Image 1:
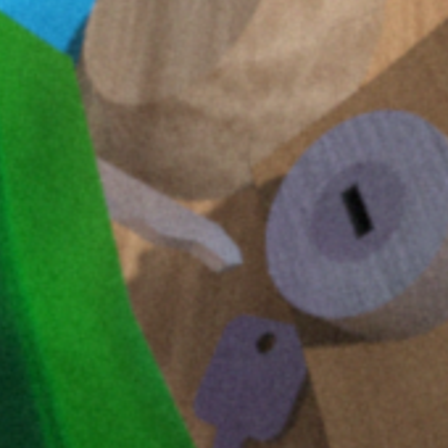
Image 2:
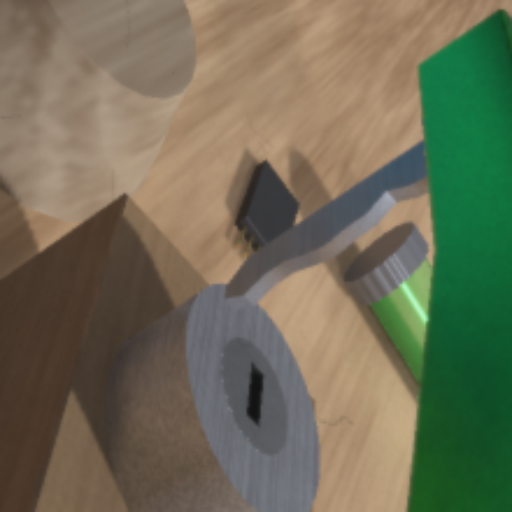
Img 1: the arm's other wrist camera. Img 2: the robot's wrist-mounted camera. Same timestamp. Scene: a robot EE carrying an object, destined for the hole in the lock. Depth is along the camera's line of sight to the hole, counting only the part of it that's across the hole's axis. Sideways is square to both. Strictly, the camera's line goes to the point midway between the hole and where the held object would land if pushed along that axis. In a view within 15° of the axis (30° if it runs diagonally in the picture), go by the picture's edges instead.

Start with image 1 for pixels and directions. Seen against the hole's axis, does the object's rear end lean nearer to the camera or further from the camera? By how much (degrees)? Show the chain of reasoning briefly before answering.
If it were straight, the object would be seen about 43° from end-on
It's seen about 43° from end-on
Its rear end leans 43 - 43 = 0°
Answer: 0°

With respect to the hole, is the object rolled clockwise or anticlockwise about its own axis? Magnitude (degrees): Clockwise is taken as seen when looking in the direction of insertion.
anticlockwise, 1°

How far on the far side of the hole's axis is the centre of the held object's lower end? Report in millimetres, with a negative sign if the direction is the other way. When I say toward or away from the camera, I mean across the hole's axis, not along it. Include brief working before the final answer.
Image 1: tip at [234, 260], hole at [357, 211]
Image 2: tip at [230, 297], hole at [255, 394]
Let g be the gap along the axis, d the offset away from image 1's camera, and s the offset downward in image 1
s ≈ 11.4 mm
In image 1 it looks 8.2 mm out along the axis: 0.62 g + 0.79 d - 0.07 s = 8.2
In image 2 it looks -9.5 mm across the axis (down is positive): -0.95 d - 0.33 s = -9.5
Solving: g = 6.8 mm, d = 6.0 mm
Answer: 6.0

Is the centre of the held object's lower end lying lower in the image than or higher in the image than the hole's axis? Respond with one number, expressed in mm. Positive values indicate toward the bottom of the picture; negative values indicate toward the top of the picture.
11.4
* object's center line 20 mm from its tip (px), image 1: [115, 197]
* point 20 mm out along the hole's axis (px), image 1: [255, 146]
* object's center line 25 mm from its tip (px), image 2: [403, 182]
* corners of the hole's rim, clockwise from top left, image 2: [251, 362], [263, 375], [258, 428], [246, 414]
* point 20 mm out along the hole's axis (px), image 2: [388, 308]
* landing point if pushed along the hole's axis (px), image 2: [184, 328]
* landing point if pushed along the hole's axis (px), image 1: [269, 277]
